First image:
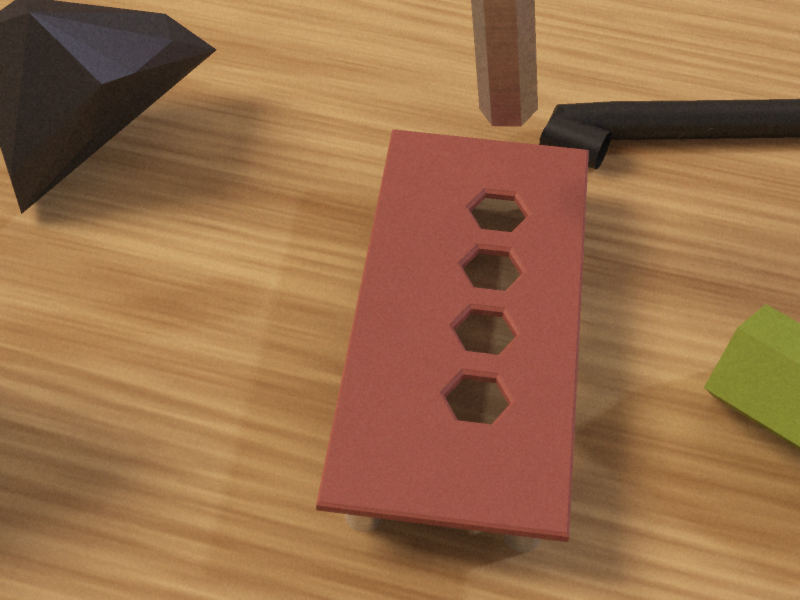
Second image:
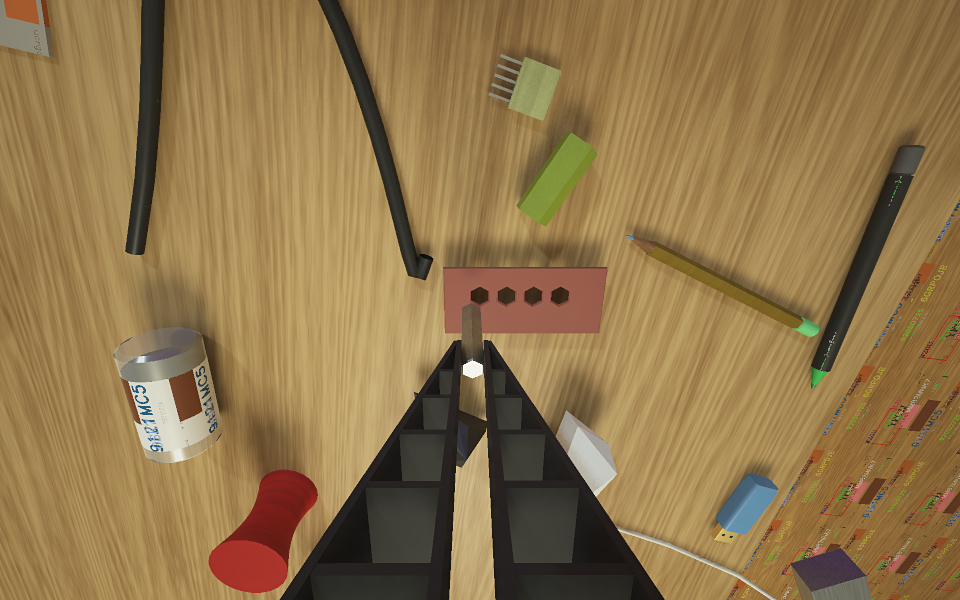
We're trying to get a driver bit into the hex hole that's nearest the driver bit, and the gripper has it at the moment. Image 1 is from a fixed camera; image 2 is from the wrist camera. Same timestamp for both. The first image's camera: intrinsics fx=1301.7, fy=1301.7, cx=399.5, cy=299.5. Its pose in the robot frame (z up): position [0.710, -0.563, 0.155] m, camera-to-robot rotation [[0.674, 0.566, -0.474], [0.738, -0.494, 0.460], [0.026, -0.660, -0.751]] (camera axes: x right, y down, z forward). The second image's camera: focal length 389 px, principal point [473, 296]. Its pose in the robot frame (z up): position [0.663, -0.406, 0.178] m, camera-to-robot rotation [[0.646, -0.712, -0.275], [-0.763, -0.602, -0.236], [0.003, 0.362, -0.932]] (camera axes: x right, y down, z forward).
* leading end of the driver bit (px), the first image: [508, 111]
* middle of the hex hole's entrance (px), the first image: [498, 209]
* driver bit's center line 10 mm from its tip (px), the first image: [505, 58]
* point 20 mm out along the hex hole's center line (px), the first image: [510, 112]
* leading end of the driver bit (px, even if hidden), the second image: [471, 311]
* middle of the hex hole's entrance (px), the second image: [479, 296]
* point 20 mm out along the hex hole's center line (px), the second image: [480, 313]
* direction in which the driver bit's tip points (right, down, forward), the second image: [-0.02, -0.48, 0.88]
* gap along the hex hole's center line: 16.8 mm
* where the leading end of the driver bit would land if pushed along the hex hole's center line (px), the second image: [471, 296]
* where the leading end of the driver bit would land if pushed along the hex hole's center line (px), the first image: [499, 192]
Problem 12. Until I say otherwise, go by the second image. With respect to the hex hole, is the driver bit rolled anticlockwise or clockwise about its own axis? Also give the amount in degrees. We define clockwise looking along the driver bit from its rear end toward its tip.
0.0 degrees
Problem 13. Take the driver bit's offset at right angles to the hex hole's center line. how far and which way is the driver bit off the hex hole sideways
3.9 mm left
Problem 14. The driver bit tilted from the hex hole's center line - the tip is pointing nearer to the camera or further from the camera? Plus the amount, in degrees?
7.4 degrees nearer
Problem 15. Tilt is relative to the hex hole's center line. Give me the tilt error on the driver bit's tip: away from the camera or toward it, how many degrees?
Toward the camera, 7.4°
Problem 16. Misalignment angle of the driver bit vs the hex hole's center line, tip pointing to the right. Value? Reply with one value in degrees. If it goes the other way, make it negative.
-0.7
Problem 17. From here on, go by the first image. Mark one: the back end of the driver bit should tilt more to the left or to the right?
right
